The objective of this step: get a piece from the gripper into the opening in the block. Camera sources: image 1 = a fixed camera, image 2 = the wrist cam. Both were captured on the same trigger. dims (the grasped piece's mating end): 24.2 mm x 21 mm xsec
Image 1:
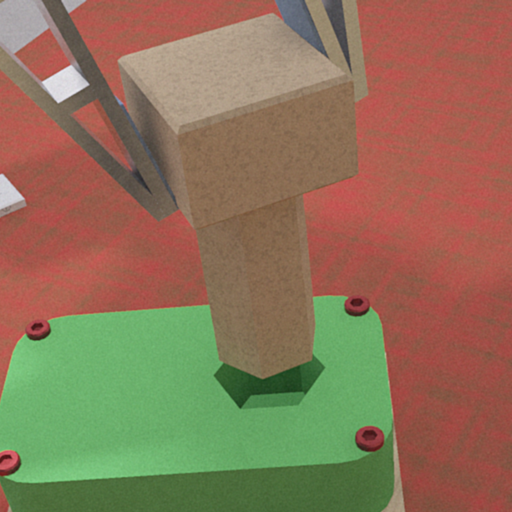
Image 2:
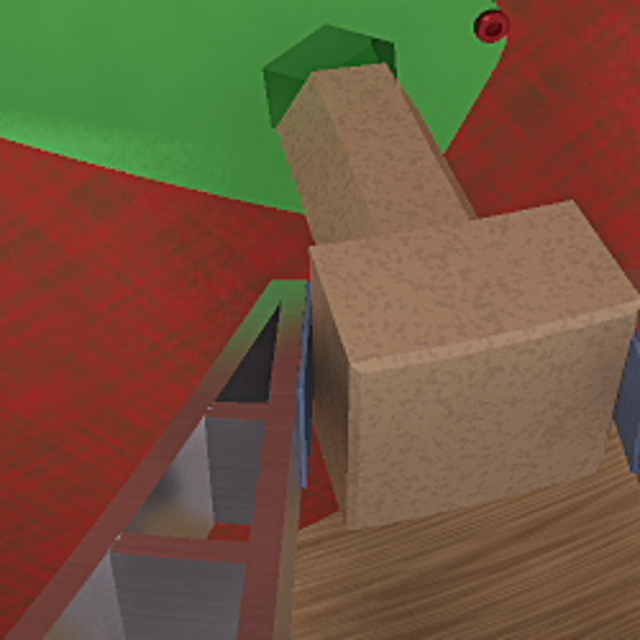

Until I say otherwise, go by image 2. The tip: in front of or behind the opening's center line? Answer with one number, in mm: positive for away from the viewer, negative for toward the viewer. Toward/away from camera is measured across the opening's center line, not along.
0.5
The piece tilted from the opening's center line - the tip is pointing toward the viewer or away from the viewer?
away
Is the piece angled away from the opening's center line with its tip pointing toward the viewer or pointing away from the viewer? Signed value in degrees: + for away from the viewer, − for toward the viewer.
2
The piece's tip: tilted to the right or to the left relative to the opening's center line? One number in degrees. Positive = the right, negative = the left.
-1
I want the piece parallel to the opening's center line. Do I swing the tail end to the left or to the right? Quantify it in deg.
left, 1°
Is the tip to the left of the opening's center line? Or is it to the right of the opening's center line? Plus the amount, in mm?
right, 0.4 mm
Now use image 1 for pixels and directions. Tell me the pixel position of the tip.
[268, 346]
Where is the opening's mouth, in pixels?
[269, 371]
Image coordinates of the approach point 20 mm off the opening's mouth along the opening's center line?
[260, 307]
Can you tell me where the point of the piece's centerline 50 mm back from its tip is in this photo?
[242, 158]
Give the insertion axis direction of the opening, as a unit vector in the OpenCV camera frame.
[0.10, 0.74, 0.67]
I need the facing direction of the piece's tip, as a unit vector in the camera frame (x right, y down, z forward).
[0.11, 0.76, 0.64]
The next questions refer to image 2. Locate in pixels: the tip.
[346, 115]
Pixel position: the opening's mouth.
[332, 86]
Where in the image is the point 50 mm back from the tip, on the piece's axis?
[439, 320]
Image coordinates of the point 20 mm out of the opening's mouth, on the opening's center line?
[359, 156]
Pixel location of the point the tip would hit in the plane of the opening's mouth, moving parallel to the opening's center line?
[335, 87]
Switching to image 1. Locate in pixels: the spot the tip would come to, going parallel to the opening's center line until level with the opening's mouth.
[272, 371]
